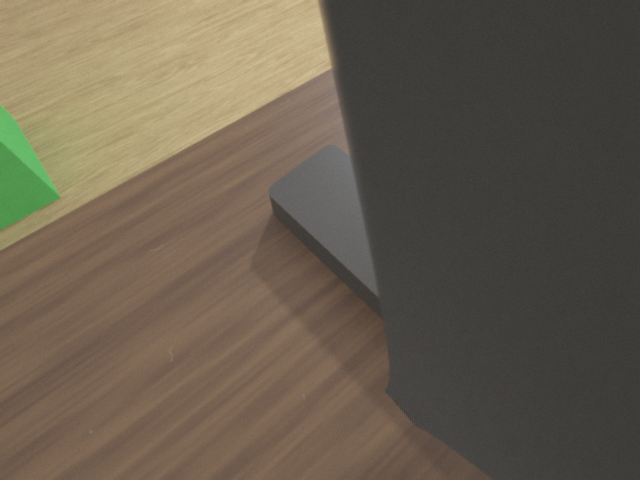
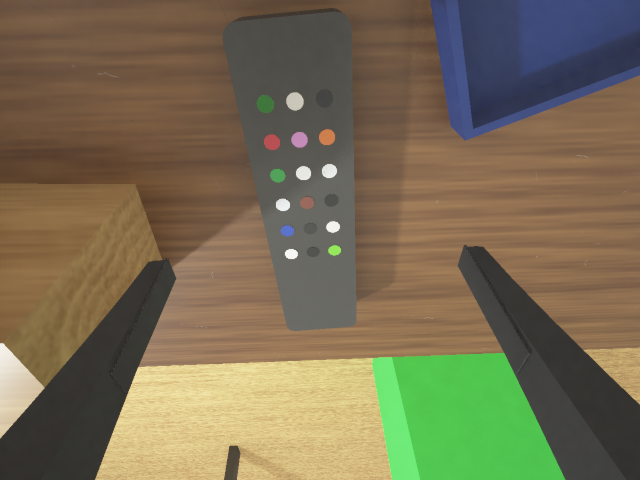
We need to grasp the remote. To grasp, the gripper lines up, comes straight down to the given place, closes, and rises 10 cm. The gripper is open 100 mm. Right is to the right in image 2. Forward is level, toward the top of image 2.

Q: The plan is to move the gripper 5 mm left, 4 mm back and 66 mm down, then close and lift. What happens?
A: It's held firmly, and lifts cleanly.

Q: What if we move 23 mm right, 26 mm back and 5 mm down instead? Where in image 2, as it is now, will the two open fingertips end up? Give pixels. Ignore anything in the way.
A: (251, 306) and (496, 294)

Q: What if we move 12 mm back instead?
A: (181, 291) and (452, 279)
